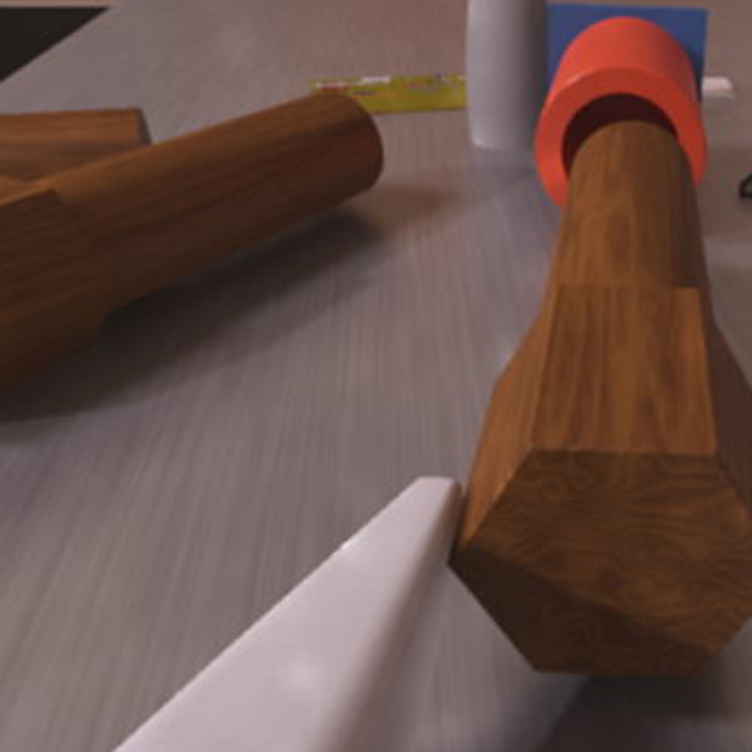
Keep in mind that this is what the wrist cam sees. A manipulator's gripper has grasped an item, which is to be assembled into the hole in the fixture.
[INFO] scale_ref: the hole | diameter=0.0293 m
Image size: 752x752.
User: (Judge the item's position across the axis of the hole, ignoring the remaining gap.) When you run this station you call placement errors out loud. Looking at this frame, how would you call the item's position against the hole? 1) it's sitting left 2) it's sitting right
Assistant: 2
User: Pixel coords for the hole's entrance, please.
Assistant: (620, 153)
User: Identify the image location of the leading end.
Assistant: (632, 183)
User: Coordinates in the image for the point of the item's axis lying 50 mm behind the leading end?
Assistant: (628, 273)
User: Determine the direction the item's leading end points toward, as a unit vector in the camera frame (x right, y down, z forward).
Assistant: [0.01, -0.51, 0.86]
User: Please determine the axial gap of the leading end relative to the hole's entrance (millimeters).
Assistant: 21.9 mm
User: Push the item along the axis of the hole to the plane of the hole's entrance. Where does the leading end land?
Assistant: (633, 154)
